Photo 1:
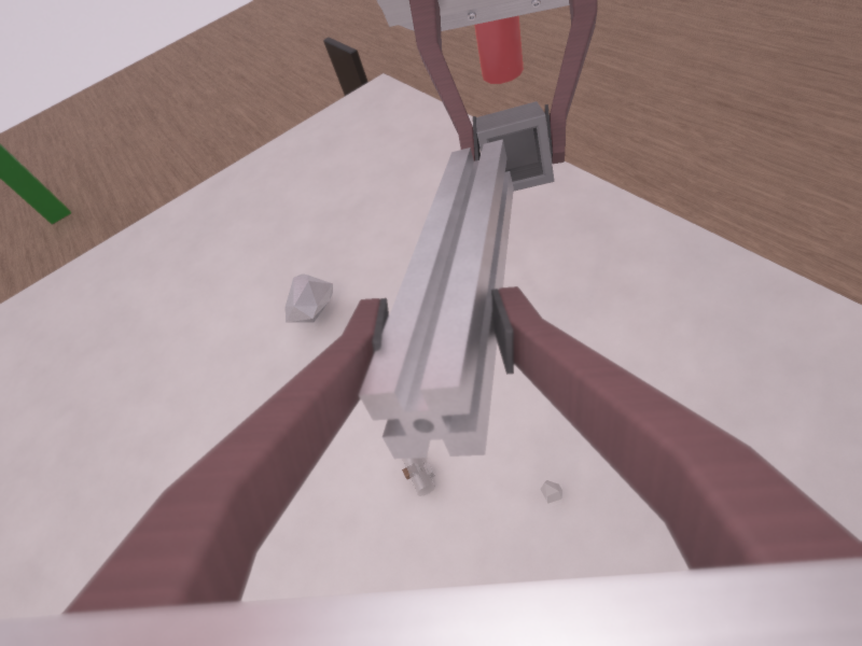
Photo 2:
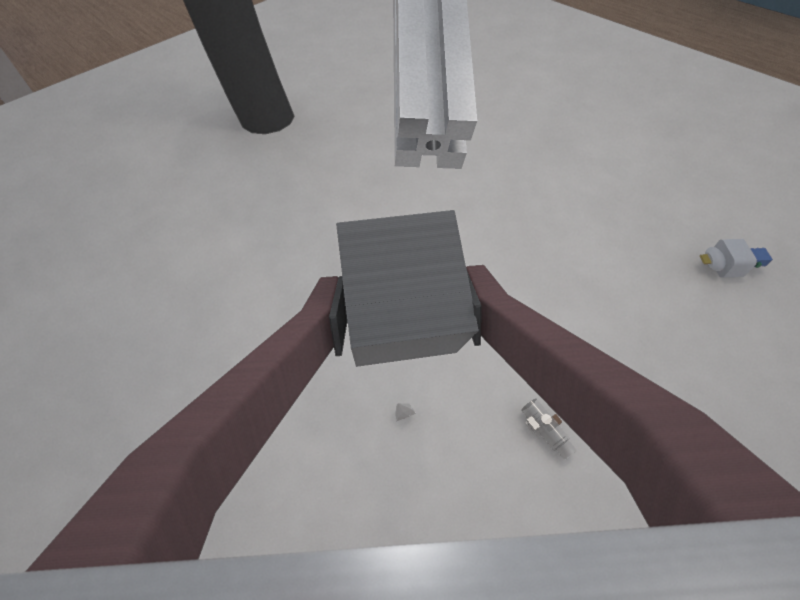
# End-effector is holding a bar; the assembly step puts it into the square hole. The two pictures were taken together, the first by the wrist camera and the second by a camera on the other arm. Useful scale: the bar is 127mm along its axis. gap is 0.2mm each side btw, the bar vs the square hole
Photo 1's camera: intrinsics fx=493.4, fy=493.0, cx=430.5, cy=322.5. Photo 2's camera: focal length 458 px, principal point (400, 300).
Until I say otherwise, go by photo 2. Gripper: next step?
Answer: Swing the bar's back end 7.1° left and 5.2° to the near side, pivoting on its tip. Shift the bar 15 mm left and 3 mm to the far side. Then slide it straight in.
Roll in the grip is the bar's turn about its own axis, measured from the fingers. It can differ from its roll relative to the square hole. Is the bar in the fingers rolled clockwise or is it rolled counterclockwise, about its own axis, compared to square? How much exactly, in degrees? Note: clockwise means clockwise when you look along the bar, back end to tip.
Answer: 13.1° counterclockwise
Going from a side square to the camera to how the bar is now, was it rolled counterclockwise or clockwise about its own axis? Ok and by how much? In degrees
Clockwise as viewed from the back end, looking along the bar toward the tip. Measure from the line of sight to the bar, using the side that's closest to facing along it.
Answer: 10.1° counterclockwise
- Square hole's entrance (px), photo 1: (516, 158)
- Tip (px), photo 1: (483, 170)
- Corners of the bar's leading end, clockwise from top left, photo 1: (451, 152), (502, 139), (513, 188), (465, 199)
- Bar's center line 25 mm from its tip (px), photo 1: (476, 198)
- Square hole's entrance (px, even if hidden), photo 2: (393, 239)
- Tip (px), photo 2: (433, 145)
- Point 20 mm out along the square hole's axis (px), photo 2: (383, 174)
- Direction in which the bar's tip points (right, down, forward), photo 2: [0.01, 0.94, -0.35]
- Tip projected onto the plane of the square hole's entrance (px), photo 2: (448, 225)
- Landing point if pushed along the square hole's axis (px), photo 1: (481, 153)
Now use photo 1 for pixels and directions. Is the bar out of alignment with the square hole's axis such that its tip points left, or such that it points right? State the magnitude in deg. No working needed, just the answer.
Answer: 7.9° right
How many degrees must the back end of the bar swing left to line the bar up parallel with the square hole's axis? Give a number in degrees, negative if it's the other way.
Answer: -7.9
